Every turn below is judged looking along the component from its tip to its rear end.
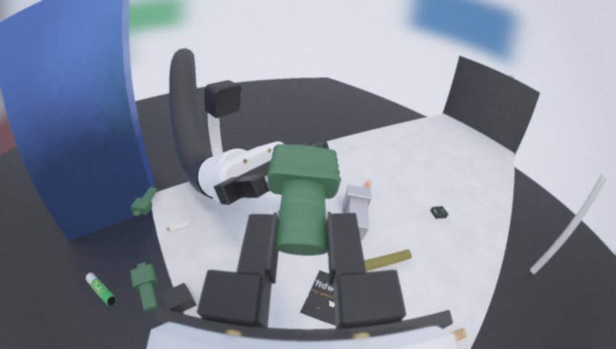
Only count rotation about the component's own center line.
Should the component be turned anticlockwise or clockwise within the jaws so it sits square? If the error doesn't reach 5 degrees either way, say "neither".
Clockwise
